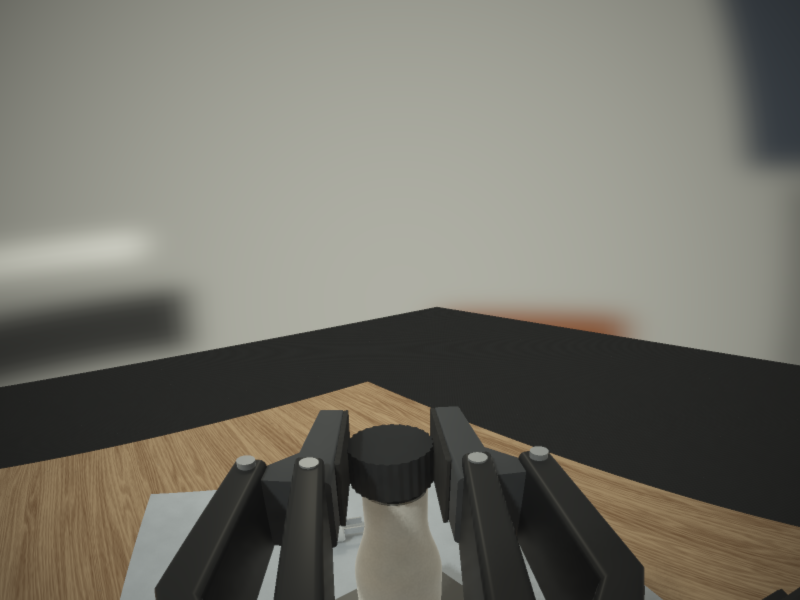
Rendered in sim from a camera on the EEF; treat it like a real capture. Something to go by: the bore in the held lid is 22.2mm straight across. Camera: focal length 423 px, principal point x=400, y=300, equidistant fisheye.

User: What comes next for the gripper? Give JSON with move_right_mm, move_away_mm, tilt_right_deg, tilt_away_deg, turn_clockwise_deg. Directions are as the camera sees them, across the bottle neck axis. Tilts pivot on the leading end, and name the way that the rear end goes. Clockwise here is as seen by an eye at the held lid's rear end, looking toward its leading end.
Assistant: {"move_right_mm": 0.7, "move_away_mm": 0.8, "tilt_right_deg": 1, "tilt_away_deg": 0, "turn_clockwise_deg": 0}
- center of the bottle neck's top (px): x=394, y=485
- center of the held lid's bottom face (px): x=391, y=478
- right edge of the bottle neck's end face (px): x=426, y=483
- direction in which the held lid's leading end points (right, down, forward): [0.04, 0.99, 0.16]
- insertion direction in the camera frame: [0.03, 0.99, 0.16]
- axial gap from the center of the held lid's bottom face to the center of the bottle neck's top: 3.4 mm
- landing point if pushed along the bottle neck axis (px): x=392, y=486
